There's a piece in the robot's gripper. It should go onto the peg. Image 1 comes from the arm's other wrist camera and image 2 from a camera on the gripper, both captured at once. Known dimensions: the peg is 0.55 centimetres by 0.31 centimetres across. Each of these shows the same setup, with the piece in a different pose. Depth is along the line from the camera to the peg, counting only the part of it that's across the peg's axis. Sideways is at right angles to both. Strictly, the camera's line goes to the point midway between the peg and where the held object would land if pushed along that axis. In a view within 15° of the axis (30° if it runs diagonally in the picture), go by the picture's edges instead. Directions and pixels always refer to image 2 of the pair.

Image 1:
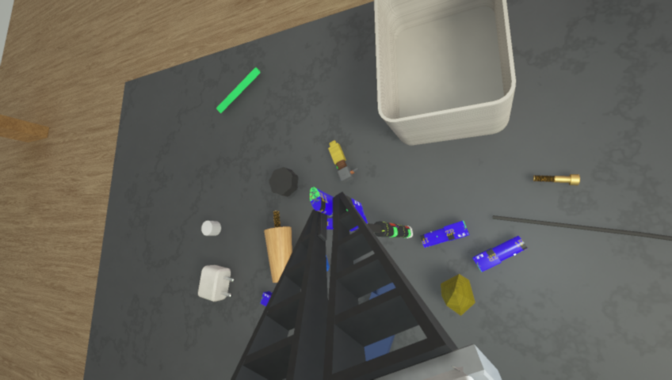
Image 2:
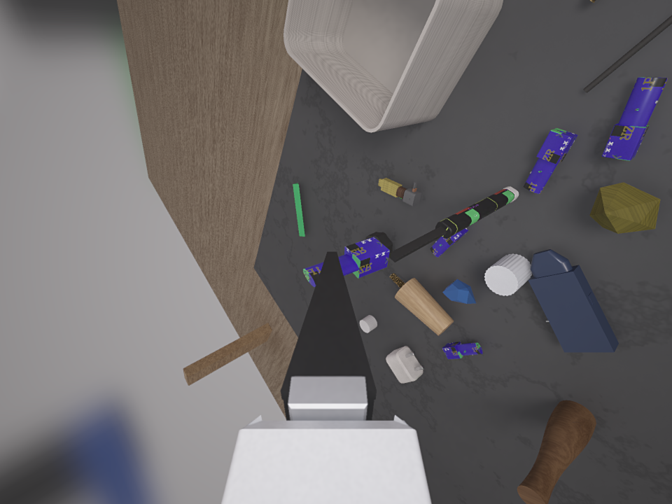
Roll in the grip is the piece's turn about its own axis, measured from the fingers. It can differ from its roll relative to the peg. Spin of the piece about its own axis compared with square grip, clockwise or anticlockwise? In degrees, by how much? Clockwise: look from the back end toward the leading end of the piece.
4.2° clockwise
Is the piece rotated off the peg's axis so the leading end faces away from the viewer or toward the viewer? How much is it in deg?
7.7° toward
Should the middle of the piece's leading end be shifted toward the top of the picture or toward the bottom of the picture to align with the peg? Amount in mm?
5.7 mm down
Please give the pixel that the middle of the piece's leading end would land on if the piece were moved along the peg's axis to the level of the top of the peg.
[389, 247]
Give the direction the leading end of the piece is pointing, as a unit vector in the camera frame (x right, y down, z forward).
[0.86, -0.29, 0.43]

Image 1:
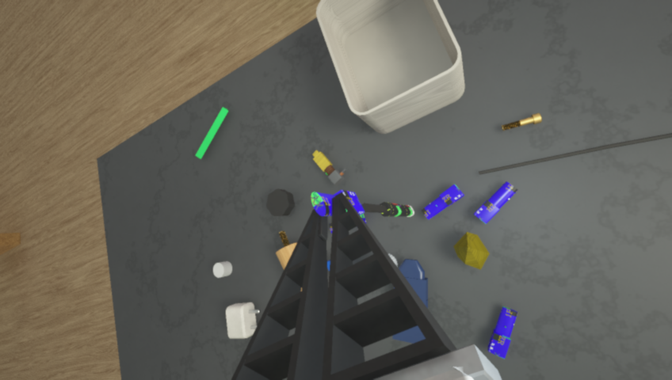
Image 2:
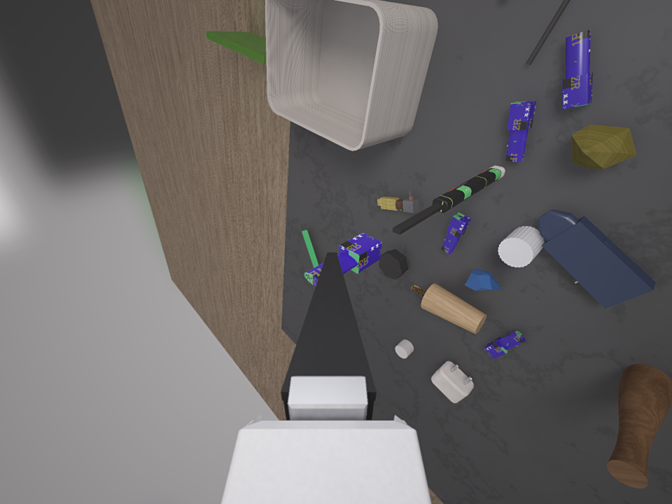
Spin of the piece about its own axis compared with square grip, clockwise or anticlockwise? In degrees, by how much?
0.0°
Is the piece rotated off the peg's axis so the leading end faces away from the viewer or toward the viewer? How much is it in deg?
0.0°
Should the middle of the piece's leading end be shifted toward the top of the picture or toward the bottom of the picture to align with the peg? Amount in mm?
0.0 mm
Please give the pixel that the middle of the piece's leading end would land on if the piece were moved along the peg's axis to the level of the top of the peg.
[396, 231]
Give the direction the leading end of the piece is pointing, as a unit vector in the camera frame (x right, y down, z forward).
[0.71, -0.39, 0.59]

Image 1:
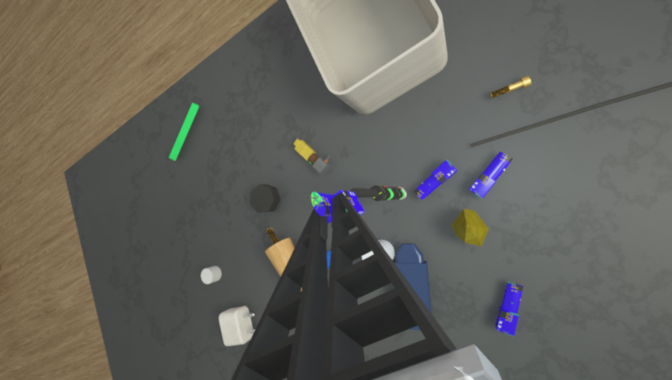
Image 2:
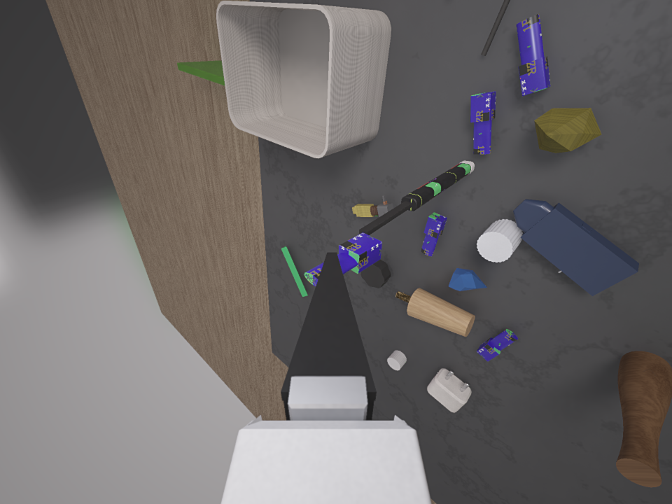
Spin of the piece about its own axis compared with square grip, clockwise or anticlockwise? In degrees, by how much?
0.0°
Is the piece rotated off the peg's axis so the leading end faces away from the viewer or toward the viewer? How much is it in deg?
2.8° toward
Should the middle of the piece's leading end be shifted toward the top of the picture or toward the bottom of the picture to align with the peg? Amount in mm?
8.2 mm up
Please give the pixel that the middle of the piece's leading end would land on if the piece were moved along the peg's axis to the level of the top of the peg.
[372, 245]
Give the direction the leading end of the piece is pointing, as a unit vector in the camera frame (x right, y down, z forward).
[0.71, -0.39, 0.59]

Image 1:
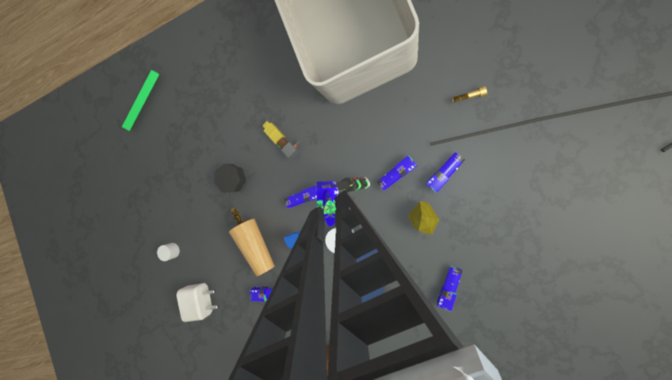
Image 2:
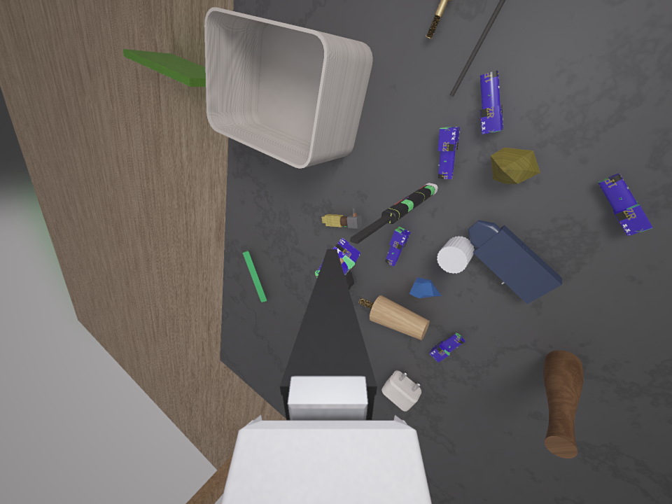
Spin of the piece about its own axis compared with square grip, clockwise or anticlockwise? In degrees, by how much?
33.9° clockwise
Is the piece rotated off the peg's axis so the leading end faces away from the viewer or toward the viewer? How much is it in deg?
20.1° away
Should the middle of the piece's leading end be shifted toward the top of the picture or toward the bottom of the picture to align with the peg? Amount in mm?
2.8 mm up
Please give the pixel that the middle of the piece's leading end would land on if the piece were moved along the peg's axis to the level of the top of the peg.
[357, 244]
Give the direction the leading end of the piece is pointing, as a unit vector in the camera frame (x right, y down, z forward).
[0.24, -0.30, 0.92]

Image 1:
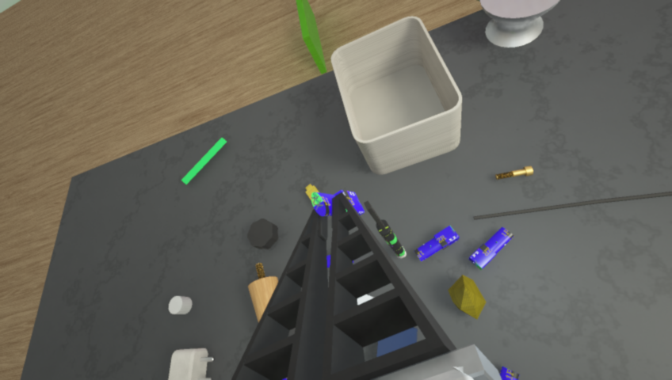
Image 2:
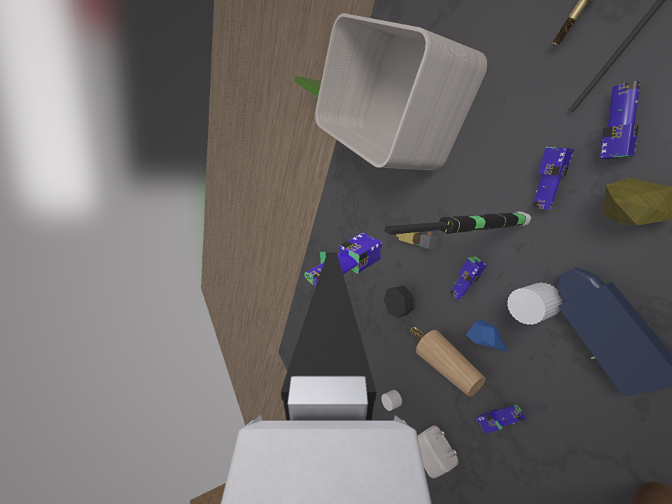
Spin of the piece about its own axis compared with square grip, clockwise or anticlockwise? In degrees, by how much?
0.0°
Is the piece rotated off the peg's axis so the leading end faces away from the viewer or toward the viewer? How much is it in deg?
5.7° away
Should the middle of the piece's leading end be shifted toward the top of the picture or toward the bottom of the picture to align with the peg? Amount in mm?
7.3 mm up
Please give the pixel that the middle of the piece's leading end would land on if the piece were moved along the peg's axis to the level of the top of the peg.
[384, 244]
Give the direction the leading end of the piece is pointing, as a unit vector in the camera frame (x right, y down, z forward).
[0.71, -0.39, 0.59]
